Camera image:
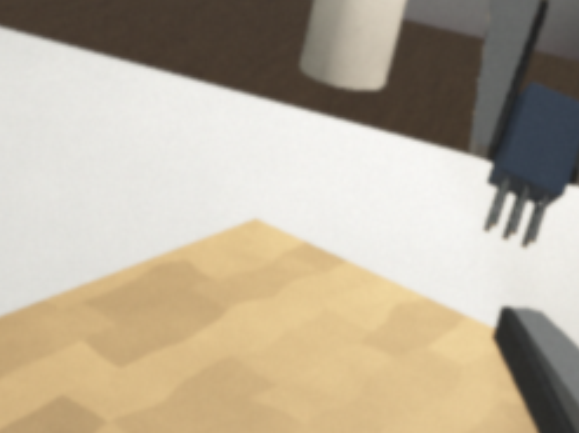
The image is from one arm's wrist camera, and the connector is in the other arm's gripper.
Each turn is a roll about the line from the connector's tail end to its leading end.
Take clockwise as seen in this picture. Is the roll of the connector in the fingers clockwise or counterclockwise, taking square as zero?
clockwise
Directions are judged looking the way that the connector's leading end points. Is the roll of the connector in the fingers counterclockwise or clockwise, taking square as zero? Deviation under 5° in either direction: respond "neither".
counterclockwise
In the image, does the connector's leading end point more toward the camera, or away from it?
toward
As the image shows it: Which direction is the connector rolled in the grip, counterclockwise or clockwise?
clockwise
